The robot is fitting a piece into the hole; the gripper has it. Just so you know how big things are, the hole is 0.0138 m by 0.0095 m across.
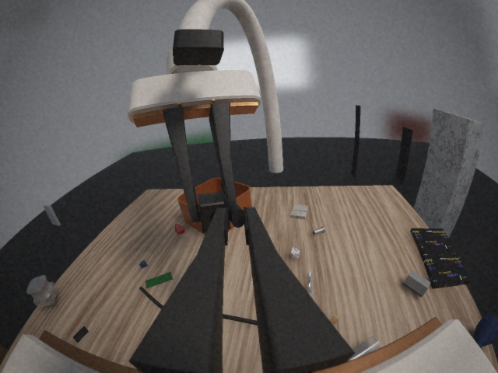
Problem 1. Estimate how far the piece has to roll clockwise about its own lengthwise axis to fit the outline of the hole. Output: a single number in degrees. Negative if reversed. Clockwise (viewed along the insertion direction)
-1

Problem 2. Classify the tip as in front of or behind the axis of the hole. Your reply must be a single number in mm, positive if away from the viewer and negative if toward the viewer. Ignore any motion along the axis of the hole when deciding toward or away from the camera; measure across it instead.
-6.8

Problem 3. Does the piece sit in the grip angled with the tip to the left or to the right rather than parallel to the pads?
left

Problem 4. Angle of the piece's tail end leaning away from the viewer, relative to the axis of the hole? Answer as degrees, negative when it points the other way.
-7

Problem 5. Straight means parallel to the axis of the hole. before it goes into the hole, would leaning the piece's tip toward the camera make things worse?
no

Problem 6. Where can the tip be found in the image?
(229, 206)

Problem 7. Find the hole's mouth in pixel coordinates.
(216, 219)

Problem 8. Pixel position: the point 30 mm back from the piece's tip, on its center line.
(238, 218)

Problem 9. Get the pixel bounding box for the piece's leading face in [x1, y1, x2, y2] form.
[223, 198, 234, 214]

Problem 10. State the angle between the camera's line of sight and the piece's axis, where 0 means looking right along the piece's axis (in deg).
19°

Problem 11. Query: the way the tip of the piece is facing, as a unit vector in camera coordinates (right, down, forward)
[-0.29, -0.17, 0.94]

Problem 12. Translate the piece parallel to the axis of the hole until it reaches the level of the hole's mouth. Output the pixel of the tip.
(229, 205)

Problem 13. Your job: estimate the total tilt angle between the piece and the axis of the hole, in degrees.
7°
